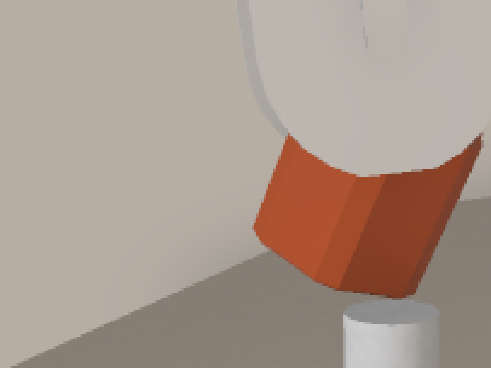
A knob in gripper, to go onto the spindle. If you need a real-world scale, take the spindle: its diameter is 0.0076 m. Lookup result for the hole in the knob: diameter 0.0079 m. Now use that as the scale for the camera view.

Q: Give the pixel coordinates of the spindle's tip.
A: (391, 311)
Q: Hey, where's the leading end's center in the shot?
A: (337, 251)
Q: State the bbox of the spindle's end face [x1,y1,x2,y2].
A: [344, 299, 439, 324]
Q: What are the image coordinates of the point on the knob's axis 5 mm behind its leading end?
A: (358, 200)
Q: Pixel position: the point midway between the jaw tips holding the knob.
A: (376, 162)
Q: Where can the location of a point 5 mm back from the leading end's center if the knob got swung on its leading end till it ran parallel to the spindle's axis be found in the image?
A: (336, 193)
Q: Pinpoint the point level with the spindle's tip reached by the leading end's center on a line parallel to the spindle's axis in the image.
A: (338, 288)
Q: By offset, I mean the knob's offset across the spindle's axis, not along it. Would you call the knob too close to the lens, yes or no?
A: No
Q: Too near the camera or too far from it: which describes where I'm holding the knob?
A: Too far from it.
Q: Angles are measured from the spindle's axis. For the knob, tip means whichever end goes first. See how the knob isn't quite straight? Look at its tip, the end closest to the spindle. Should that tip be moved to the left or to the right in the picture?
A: Right
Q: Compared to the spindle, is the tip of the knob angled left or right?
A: Left.
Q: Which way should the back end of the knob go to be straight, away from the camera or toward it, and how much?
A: Away from the camera, 11.9 degrees.
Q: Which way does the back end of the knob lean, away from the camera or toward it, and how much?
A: Toward the camera, 11.9 degrees.
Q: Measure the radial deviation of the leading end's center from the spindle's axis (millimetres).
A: 9
